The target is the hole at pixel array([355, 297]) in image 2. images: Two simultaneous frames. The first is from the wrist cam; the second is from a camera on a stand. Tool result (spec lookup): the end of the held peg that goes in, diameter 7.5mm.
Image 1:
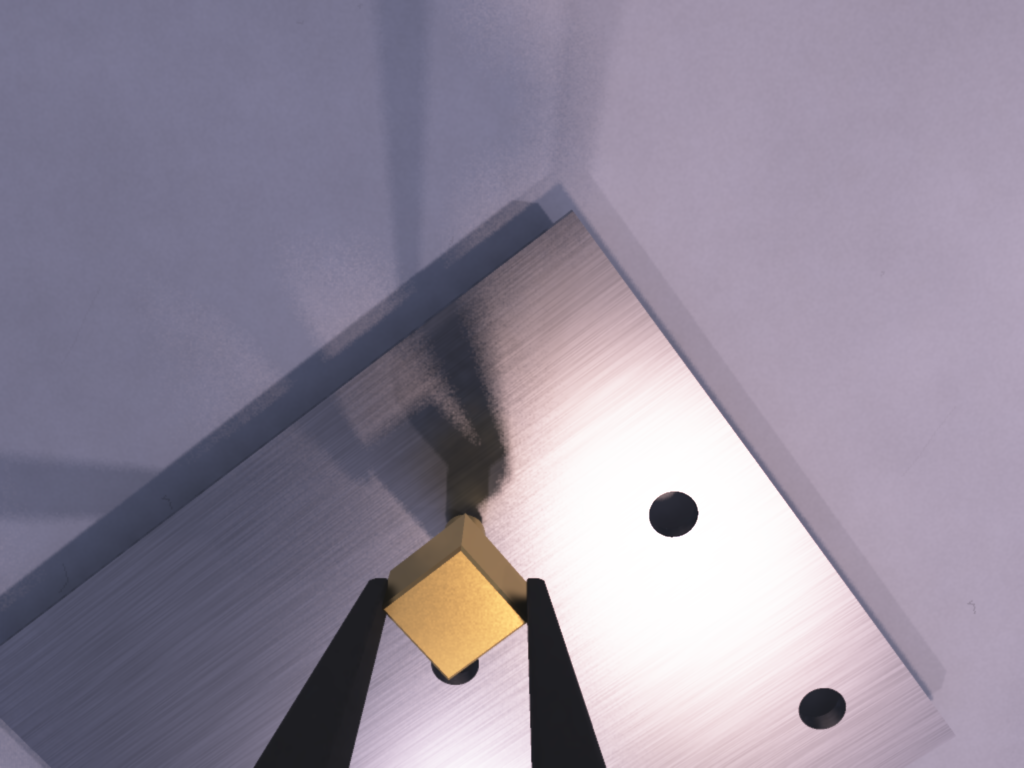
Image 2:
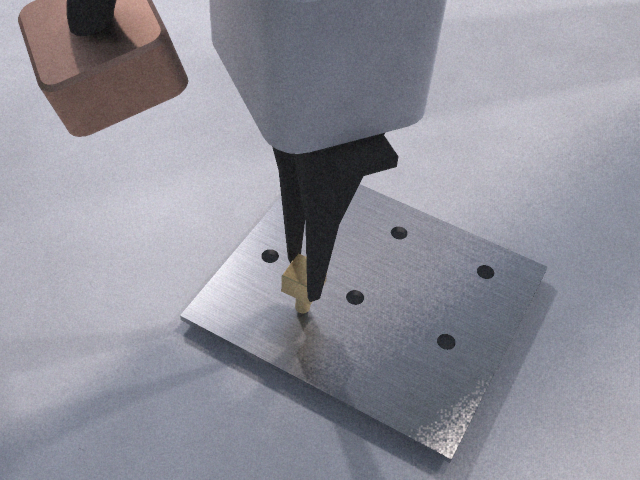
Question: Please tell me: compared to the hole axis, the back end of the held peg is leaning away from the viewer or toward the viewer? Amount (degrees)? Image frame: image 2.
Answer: 0°

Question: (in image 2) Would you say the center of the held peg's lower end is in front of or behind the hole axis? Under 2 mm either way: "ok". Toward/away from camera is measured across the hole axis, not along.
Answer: in front

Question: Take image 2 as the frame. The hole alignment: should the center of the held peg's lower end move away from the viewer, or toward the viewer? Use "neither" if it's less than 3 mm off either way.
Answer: away

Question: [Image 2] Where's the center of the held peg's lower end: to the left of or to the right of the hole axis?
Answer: left
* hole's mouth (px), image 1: (455, 663)
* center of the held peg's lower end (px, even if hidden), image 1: (464, 532)
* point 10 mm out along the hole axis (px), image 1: (451, 694)
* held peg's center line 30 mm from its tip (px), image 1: (454, 613)
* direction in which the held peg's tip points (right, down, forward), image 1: [0.00, -0.25, 0.97]
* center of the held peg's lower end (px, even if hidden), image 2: (302, 308)
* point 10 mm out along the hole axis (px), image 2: (356, 285)
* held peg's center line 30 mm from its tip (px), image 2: (304, 271)
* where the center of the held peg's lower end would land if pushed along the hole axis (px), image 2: (302, 310)
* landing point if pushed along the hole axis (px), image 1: (465, 528)
